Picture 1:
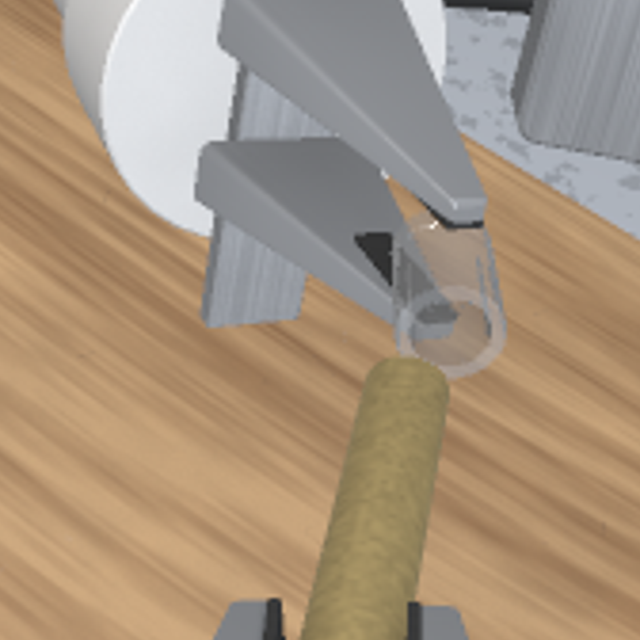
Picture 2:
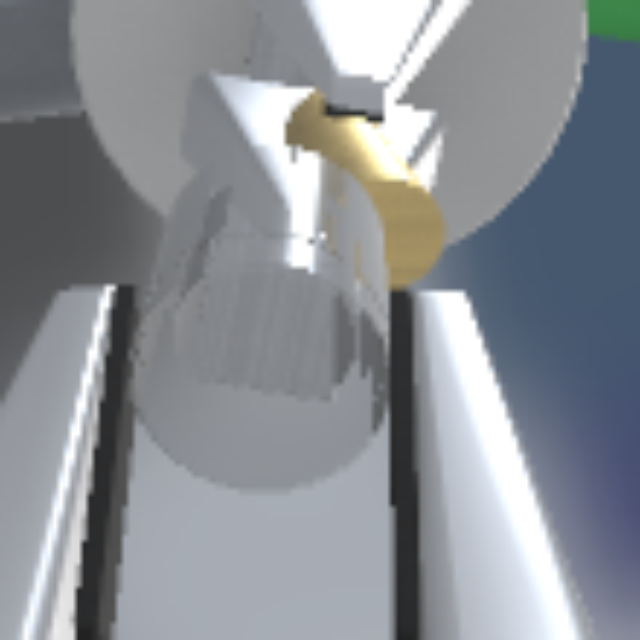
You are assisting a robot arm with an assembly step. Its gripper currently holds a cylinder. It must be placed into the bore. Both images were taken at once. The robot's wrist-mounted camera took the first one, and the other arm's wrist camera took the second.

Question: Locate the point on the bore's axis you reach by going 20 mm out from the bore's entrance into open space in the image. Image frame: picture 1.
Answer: (460, 418)
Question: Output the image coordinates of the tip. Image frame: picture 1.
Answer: (407, 389)
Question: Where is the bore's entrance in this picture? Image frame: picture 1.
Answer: (450, 333)
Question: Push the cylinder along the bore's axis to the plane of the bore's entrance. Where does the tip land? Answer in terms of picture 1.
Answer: (401, 272)
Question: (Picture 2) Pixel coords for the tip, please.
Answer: (386, 233)
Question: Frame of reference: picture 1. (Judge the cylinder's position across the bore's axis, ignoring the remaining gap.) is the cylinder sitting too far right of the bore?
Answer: no
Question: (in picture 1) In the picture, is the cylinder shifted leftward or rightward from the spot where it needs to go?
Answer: It's shifted leftward.
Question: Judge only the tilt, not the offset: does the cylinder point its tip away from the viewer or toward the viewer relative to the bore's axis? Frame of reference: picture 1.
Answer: Toward
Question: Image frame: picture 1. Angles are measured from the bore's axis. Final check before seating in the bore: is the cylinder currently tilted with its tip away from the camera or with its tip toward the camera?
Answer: It is tilted with its tip 3° toward the camera.
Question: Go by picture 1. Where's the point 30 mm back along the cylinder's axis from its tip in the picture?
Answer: (368, 573)
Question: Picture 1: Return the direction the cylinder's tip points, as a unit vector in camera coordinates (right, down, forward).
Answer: [0.12, -0.49, 0.86]
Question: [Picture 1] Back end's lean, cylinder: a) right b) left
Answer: b
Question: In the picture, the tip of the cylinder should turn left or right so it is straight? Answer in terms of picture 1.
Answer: left
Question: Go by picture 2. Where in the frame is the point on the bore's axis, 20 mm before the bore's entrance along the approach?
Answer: (283, 164)
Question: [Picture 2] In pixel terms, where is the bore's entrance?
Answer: (274, 248)
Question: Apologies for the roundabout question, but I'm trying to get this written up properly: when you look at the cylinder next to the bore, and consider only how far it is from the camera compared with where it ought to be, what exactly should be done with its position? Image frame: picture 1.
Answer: Move it farther from the camera
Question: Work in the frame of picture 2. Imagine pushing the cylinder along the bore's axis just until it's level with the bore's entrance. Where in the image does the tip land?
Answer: (393, 359)
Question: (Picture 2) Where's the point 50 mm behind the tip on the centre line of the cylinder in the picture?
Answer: (334, 144)
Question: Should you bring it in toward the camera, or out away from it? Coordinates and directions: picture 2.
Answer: In toward the camera
